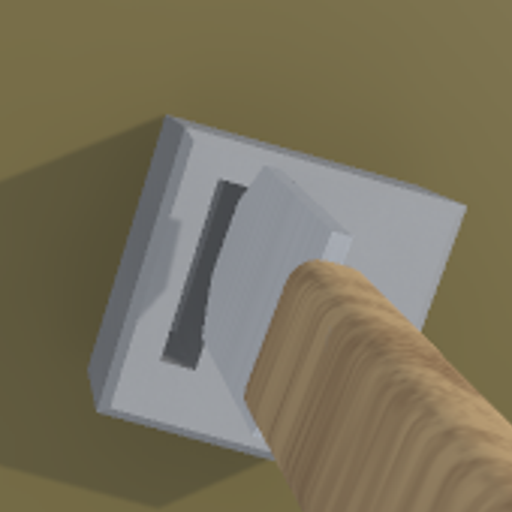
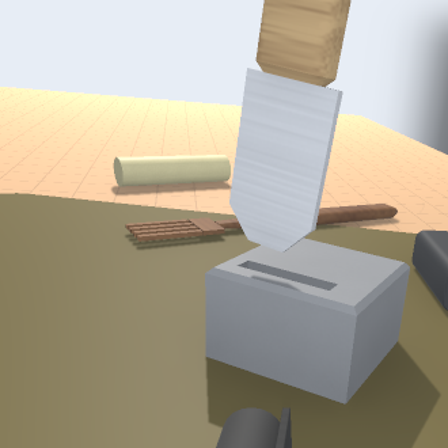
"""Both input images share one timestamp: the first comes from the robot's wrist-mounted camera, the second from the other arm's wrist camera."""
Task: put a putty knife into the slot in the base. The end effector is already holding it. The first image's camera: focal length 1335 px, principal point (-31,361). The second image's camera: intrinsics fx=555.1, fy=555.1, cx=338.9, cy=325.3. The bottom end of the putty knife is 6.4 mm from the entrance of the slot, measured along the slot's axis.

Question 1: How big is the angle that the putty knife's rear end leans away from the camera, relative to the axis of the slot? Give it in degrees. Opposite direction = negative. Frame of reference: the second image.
1.0
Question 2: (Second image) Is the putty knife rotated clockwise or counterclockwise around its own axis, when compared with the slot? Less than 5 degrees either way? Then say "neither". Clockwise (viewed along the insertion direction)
neither
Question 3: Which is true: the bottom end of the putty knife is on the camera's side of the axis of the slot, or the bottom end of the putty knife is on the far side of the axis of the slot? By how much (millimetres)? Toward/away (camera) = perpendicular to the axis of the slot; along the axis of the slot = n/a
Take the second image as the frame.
Far side, 3.3 mm
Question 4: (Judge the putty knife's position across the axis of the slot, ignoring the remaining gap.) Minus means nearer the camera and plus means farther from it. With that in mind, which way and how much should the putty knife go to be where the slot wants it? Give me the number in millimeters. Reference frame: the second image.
-3.3 mm
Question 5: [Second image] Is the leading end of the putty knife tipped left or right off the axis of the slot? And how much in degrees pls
Left, 6.6 degrees
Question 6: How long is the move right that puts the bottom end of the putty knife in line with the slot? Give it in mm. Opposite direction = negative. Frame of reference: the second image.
5.7
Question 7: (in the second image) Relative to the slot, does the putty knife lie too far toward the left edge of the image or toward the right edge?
It lies too far toward the left edge.
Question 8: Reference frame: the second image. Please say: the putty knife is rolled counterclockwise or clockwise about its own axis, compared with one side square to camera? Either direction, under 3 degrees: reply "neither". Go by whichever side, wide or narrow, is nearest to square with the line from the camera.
Clockwise
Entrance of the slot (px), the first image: (206,276)
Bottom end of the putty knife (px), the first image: (229,239)
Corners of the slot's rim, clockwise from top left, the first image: (218,178), (255,189), (195,370), (160,360)
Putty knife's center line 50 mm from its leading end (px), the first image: (324,371)
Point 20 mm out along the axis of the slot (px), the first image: (228,305)
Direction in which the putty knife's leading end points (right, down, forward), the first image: [-0.01, -0.35, 0.94]
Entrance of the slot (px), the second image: (286,274)
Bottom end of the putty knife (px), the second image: (266,245)
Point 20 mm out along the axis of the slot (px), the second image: (291,198)
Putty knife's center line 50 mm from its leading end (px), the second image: (301,33)
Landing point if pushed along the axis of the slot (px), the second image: (265,268)
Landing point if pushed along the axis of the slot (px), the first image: (222,232)
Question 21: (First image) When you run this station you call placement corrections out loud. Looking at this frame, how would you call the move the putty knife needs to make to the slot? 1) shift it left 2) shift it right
1
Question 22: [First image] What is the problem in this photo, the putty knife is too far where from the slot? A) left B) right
B
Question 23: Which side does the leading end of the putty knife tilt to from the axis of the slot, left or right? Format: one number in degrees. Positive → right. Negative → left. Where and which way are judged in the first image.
-2.5
